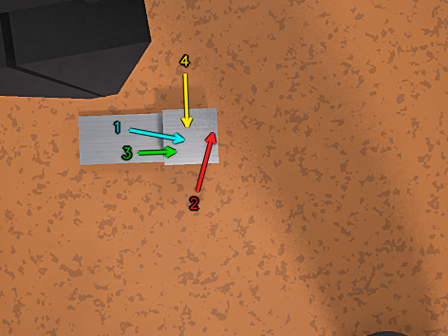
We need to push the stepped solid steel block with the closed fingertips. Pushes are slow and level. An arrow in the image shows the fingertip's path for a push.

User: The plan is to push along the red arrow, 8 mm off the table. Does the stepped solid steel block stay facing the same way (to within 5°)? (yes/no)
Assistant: no
